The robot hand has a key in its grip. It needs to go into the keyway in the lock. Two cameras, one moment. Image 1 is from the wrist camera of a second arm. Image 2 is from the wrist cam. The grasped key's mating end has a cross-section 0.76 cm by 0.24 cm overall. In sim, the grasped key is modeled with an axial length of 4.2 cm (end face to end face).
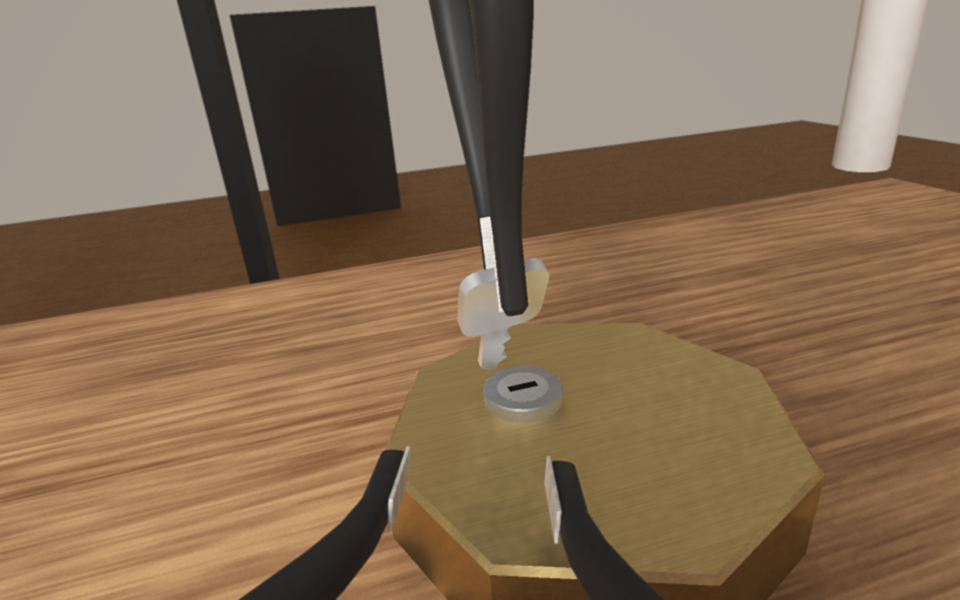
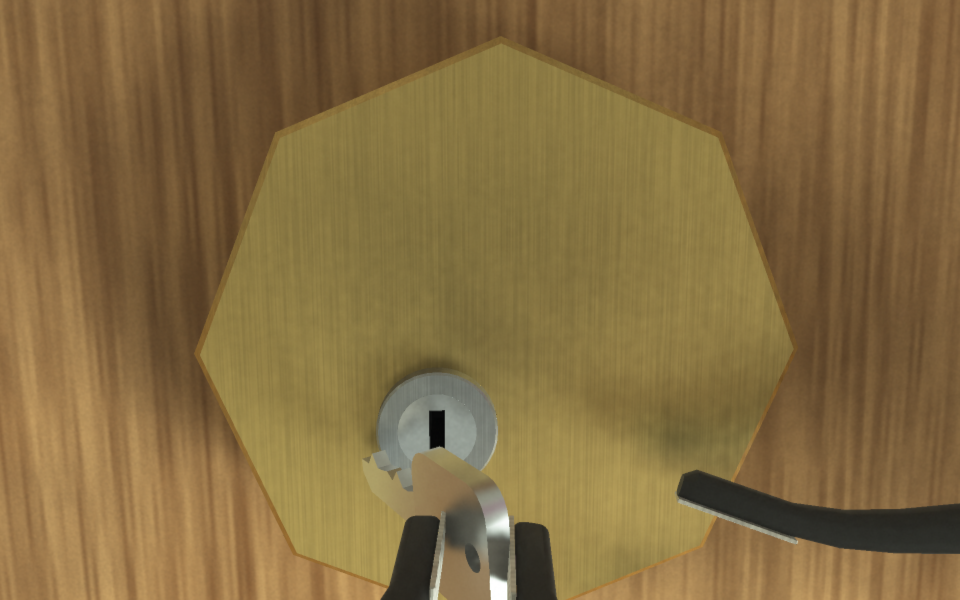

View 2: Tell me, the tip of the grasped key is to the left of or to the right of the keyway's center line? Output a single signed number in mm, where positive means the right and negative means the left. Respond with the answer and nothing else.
-10.7
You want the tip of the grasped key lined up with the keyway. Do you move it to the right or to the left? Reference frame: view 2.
Right
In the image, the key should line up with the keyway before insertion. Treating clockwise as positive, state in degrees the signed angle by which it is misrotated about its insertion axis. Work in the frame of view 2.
-5°
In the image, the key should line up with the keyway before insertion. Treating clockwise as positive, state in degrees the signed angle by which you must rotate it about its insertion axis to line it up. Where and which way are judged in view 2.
+5°
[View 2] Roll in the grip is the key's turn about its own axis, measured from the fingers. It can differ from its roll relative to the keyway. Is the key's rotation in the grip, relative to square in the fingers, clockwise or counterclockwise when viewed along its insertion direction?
Counterclockwise
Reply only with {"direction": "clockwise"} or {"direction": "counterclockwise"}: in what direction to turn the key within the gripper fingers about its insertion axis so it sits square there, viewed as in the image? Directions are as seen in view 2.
{"direction": "clockwise"}
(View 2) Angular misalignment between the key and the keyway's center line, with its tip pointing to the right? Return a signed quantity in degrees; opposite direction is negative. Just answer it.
-29
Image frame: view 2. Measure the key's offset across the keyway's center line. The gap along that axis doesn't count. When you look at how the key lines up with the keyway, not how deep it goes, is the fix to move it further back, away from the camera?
No
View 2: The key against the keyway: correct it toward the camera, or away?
toward the camera
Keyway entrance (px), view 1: [522, 386]
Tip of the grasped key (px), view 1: [491, 366]
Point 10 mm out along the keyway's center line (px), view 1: [521, 353]
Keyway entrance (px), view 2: [437, 432]
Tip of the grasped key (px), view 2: [368, 463]
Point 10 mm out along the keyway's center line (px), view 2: [436, 452]
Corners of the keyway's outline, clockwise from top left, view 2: [428, 410], [444, 410], [445, 454], [429, 454]
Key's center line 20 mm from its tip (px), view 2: [422, 505]
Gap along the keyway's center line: 0.8 mm
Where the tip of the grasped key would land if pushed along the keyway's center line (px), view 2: [369, 461]
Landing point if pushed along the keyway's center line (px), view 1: [491, 368]
